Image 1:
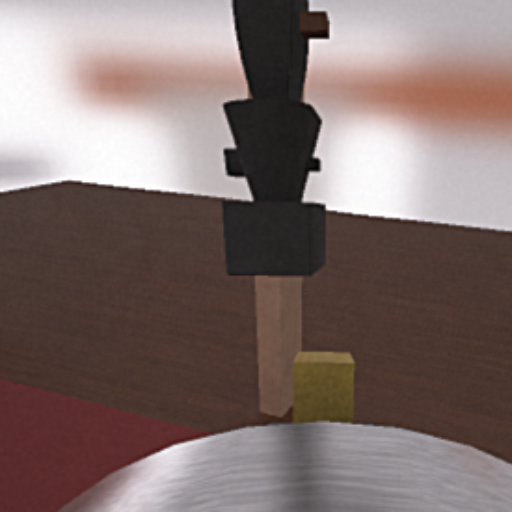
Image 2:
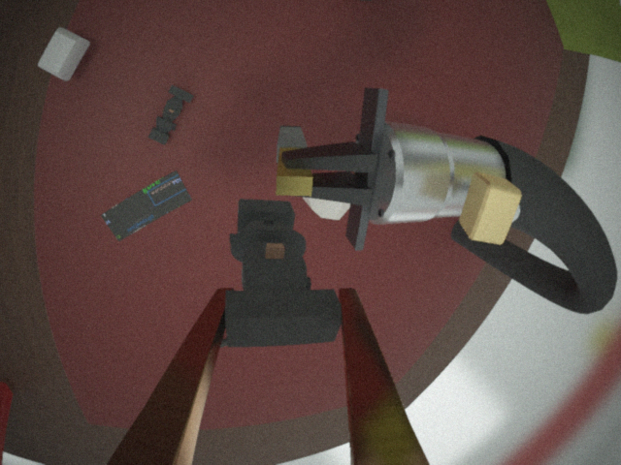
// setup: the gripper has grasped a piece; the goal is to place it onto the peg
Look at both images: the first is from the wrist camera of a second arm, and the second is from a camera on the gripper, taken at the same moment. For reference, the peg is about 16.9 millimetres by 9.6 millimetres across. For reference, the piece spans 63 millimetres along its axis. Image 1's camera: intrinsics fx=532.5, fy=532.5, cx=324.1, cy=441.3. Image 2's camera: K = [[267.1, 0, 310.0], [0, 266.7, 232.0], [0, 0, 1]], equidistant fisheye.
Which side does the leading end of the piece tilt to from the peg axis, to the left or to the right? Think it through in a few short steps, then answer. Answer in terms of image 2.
Leading end at (263, 215)
50 mm back along its center line: (277, 295)
If it were straight, that would be at (252, 296)
The difference has a component of 25.6 px to the right
At about 3.56 px/mm, that's 25.6 / 3.56 = 7.2 mm
Its tail end leans asin(7.2 / 50) = 8° that way, so its leading end points to the left
Answer: Left
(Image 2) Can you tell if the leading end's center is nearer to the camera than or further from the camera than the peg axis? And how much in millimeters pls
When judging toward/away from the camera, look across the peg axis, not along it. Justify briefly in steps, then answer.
Image 2: leading end at (263, 215), peg at (294, 186)
Image 1: leading end at (280, 269), peg at (323, 356)
Let g be the gap along the axis, d the offset away from image 2's camera, and s the offset to the right in image 2
s ≈ -13.2 mm
In image 2 it looks 11.5 mm out along the axis: 0.35 g + 0.93 d + 0.14 s = 11.5
In image 1 it looks 16.2 mm out along the axis: 0.99 g - 0.1 s = 16.2
Solving: g = 15.0 mm, d = 8.7 mm
Answer: 8.7 mm further
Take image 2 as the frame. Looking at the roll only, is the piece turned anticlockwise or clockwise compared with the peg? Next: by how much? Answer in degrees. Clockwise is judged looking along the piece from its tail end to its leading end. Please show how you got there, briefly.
Across its leading end, its midline runs from (237, 214) to (288, 216)
Matched to the peg, that would run from (237, 216) to (288, 214)
So it's rolled about 6° clockwise
Answer: 6° clockwise
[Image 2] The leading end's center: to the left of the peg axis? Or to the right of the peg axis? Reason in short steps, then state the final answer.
Leading end at (263, 215), peg at (294, 186)
Gap along the axis ≈ 14.9 mm
Pushed straight on, it lands at (265, 201)
Its miss has a component of 27.7 px to the left
Scale that way ≈ 2.09 px/mm
Offset = 27.7 / 2.09 = 13.3 mm
Answer: Left
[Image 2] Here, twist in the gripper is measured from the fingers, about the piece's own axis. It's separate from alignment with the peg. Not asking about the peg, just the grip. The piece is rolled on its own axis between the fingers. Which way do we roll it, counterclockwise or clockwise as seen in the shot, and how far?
Counterclockwise, 11°
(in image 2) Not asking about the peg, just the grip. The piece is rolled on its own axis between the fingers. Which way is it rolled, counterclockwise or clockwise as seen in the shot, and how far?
Clockwise, 11°
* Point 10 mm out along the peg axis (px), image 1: (324, 296)
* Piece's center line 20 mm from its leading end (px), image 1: (277, 149)
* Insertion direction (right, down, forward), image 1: [-0.01, 0.97, 0.26]
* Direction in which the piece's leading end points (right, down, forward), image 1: [-0.01, 0.92, 0.39]
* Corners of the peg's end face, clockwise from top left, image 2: (276, 176), (312, 177), (311, 195), (276, 195)
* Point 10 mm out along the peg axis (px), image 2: (294, 194)
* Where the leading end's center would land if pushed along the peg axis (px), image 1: (281, 349)
